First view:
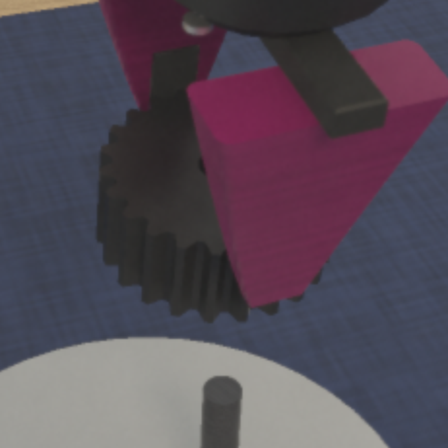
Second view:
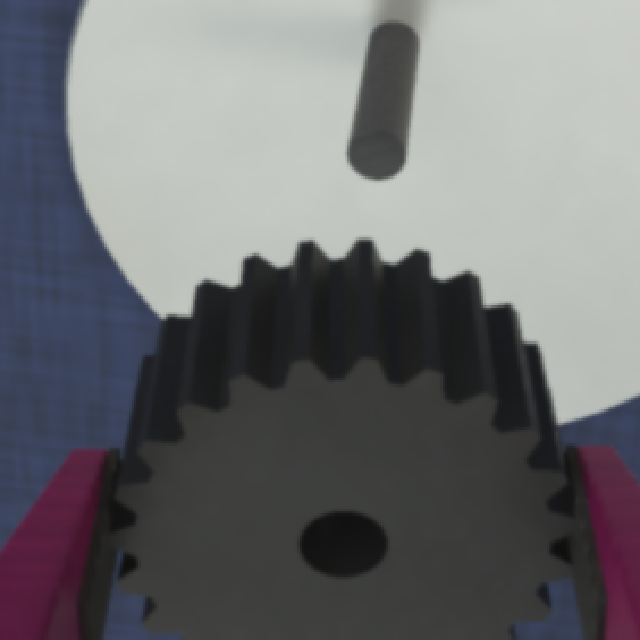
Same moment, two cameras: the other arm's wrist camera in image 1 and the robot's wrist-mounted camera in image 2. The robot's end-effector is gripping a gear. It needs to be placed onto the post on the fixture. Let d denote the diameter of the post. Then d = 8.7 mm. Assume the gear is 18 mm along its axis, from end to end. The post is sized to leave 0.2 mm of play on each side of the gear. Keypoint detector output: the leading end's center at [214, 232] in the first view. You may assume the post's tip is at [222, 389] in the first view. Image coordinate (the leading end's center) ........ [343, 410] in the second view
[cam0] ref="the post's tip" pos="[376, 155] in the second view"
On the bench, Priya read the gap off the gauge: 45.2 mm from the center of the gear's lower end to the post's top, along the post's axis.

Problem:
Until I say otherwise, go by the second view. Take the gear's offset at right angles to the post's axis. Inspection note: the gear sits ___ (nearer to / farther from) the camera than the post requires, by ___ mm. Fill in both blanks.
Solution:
Farther from, 4 mm

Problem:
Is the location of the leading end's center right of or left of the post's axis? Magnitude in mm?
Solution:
1 mm right

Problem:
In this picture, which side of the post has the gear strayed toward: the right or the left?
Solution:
It has strayed toward the right.

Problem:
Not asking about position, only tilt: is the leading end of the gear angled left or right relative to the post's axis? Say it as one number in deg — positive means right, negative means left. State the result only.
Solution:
-7

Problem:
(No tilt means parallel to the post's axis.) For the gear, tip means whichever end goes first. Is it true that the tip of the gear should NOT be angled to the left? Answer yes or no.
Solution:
yes

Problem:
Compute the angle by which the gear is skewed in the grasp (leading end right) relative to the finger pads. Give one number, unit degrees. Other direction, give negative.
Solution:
0
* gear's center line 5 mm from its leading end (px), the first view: [216, 214]
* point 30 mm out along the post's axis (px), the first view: [228, 284]
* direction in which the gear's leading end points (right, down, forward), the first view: [-0.08, 0.81, 0.59]
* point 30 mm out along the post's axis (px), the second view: [354, 293]
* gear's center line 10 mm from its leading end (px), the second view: [343, 480]
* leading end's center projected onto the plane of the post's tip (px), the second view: [378, 178]
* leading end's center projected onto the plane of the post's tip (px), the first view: [206, 395]

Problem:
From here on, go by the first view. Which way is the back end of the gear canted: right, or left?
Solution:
It's canted right.

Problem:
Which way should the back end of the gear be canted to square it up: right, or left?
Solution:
It should be canted left.
